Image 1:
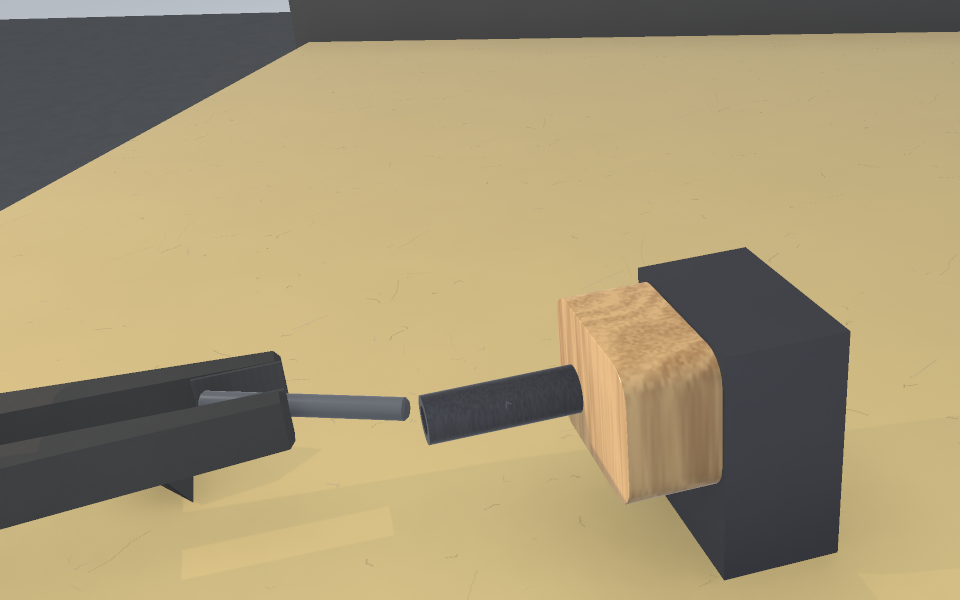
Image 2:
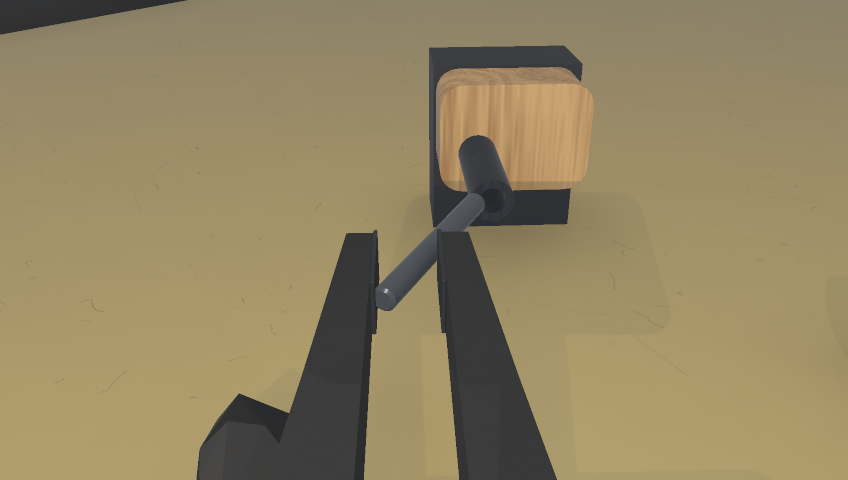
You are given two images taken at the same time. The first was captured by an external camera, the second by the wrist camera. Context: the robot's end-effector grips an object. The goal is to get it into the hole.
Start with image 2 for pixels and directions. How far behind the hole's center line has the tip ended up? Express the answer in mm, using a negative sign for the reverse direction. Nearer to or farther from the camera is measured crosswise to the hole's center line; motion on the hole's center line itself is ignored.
-2.5
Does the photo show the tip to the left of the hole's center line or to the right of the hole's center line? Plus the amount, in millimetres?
Left, 4.7 mm
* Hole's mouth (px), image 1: [424, 420]
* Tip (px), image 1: [407, 409]
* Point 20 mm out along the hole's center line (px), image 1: [345, 436]
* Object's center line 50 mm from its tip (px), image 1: [228, 402]
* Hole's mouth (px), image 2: [492, 200]
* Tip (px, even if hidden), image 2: [475, 202]
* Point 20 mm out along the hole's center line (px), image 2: [501, 231]
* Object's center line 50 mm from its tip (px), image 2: [397, 284]
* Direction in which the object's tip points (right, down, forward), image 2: [0.42, -0.43, 0.80]
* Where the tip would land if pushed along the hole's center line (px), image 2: [474, 197]
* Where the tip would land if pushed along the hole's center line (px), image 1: [419, 406]
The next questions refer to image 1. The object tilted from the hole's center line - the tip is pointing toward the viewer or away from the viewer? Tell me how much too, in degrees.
Toward, 24°
